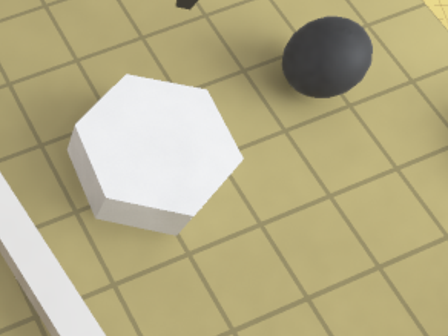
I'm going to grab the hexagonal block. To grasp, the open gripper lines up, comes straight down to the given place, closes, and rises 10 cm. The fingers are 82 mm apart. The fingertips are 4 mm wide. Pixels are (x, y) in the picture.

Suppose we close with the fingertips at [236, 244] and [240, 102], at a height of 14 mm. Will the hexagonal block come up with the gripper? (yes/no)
no
